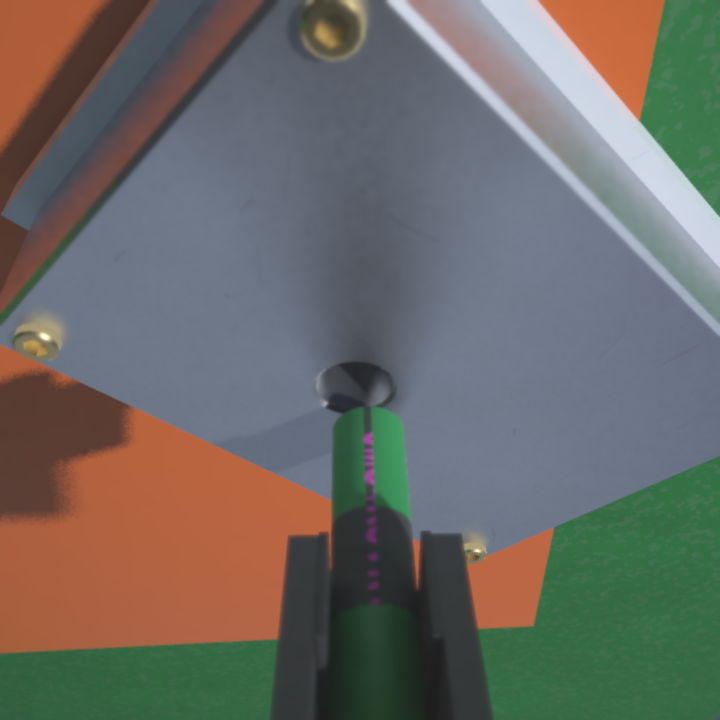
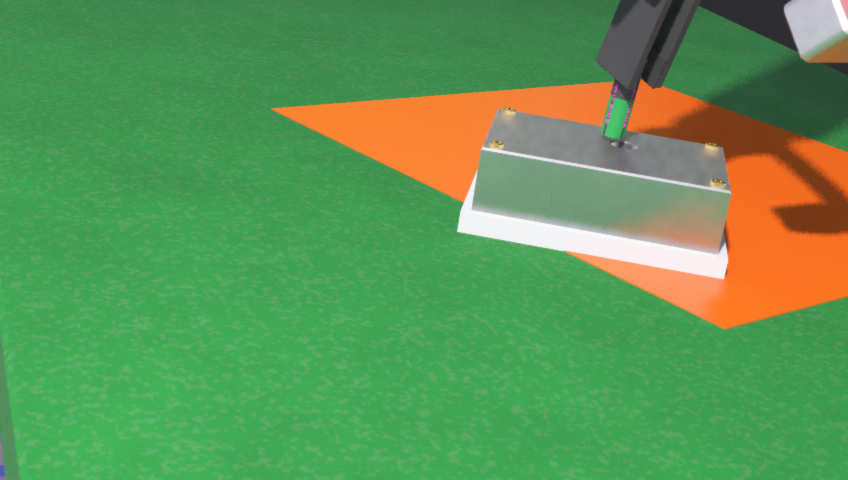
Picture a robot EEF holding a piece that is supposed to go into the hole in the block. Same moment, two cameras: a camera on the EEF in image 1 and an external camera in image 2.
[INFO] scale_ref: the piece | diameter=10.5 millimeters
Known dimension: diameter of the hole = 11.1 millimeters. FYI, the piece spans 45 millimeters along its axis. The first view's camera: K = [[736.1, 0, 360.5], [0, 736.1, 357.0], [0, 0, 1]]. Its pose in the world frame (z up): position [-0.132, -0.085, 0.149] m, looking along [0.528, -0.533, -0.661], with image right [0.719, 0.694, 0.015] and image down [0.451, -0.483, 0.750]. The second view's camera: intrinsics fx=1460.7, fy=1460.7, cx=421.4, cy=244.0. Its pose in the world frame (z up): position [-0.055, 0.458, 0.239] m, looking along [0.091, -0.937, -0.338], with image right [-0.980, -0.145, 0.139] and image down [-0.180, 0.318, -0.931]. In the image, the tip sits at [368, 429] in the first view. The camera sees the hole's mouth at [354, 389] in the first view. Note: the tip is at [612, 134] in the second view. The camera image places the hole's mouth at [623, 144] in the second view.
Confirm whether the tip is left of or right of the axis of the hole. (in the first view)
right
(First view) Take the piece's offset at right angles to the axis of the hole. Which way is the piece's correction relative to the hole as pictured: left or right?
Left
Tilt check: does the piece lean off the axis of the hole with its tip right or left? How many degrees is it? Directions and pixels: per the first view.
0°
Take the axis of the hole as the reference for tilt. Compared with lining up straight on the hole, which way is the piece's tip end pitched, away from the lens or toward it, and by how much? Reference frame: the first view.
Away from the lens, 7°
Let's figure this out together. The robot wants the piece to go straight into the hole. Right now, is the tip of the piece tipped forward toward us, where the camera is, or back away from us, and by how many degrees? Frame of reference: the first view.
Back away from us, 7 degrees.
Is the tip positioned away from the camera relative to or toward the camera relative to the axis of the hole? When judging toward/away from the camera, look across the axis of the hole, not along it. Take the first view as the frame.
away
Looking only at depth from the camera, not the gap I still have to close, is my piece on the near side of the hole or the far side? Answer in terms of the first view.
It's on the far side.
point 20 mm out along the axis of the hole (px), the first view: [356, 512]
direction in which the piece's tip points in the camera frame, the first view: [-0.02, -0.67, 0.74]
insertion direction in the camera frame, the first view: [-0.01, -0.75, 0.66]
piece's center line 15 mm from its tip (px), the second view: [621, 101]
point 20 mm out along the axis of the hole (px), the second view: [632, 99]
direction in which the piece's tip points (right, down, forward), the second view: [-0.20, 0.88, 0.42]
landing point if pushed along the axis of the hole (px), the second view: [610, 140]
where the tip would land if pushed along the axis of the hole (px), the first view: [367, 414]
